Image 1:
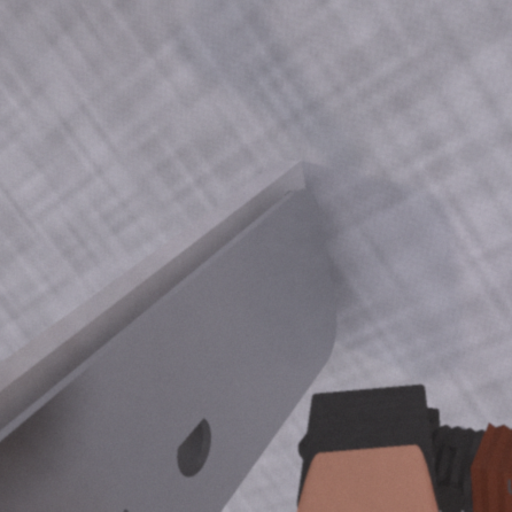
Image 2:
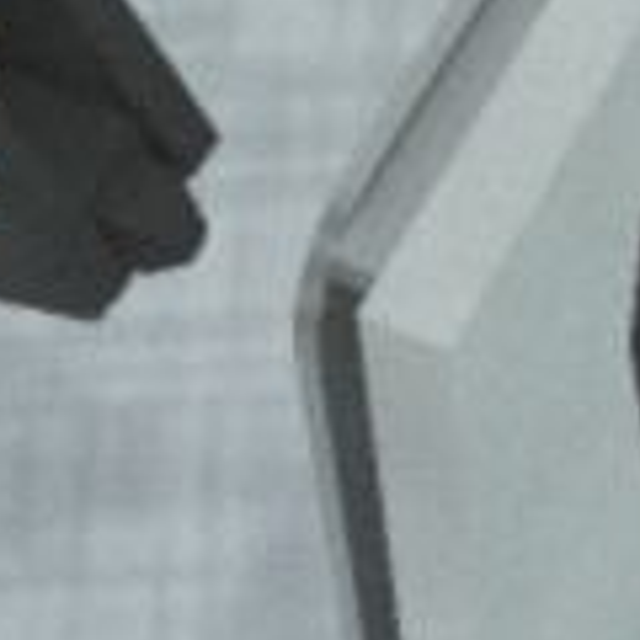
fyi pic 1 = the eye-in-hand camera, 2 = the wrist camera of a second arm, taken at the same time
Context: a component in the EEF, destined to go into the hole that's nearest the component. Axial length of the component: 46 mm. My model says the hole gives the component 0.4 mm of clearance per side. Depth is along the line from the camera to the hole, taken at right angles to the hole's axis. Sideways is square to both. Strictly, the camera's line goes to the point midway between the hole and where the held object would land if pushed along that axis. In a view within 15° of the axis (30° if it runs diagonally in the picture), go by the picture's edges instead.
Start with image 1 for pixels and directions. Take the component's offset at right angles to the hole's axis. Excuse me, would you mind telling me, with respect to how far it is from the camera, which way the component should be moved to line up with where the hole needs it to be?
Farther from the camera

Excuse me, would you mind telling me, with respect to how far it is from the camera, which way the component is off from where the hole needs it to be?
Too near the camera

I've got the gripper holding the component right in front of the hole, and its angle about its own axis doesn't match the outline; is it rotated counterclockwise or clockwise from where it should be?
It's rotated 6° clockwise from where it should be.

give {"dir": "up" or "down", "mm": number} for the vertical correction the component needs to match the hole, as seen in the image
{"dir": "down", "mm": 3.7}

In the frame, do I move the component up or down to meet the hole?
down
